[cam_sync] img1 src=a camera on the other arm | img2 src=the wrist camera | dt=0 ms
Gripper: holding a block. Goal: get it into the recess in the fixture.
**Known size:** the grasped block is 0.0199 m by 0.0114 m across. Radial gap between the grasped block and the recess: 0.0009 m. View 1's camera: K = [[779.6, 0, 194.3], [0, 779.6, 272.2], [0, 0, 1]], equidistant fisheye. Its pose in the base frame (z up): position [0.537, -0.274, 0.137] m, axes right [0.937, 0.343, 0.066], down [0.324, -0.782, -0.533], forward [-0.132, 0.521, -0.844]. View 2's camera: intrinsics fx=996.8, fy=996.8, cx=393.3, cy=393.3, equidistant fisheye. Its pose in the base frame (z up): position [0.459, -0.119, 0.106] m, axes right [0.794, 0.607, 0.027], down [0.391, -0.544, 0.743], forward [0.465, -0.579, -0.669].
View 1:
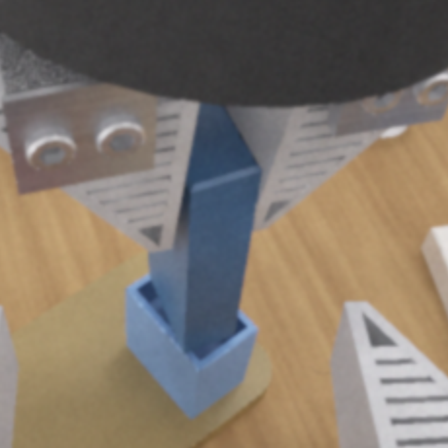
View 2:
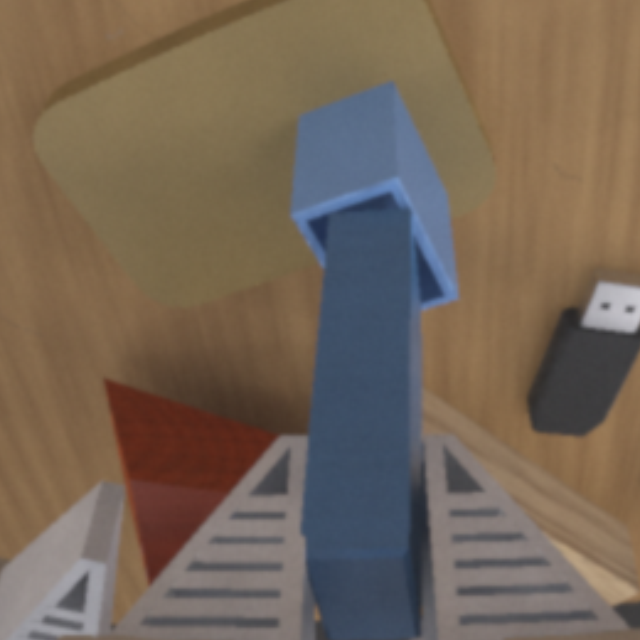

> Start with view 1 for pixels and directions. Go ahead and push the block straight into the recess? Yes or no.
No. Twist the block 17.0° counterclockwise, as seen from its tail end. Then slide it straight in.
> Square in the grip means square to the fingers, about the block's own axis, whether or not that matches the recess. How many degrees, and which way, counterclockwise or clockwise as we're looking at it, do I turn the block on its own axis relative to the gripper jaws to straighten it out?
6.1 degrees clockwise
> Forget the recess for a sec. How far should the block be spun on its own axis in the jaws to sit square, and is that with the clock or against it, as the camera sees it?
6.1 degrees with the clock
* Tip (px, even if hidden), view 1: [190, 306]
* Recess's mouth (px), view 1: [191, 307]
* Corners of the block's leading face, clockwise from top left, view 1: [153, 278], [195, 263], [229, 334], [185, 350]
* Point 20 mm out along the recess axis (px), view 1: [197, 255]
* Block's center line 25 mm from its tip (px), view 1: [194, 241]
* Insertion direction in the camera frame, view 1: [-0.07, 0.53, 0.84]
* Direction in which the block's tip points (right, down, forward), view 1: [-0.03, 0.51, 0.86]
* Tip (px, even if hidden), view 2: [377, 260]
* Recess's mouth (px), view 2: [378, 259]
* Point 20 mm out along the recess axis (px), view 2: [380, 357]
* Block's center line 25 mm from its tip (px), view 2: [372, 389]
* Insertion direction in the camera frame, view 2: [-0.03, -0.74, 0.67]
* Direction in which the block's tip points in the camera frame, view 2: [0.01, -0.75, 0.66]
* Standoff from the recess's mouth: 0 mm
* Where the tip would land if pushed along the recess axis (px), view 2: [377, 258]
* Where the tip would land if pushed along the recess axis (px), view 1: [190, 307]
